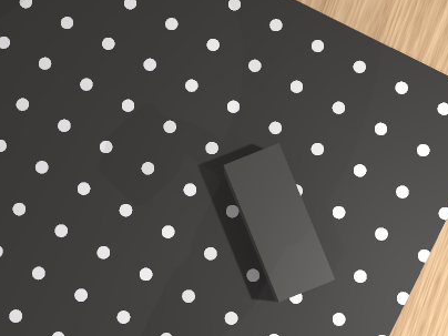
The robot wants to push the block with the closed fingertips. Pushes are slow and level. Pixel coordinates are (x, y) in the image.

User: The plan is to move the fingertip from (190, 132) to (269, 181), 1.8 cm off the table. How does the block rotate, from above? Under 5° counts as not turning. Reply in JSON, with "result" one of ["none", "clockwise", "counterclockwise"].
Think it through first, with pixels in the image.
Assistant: In the image, it goes mostly right.
The center of mass is at (277, 224).
The push's line passes above the center of mass.
Pushing right, above the center of mass, turns it clockwise.
Answer: {"result": "clockwise"}
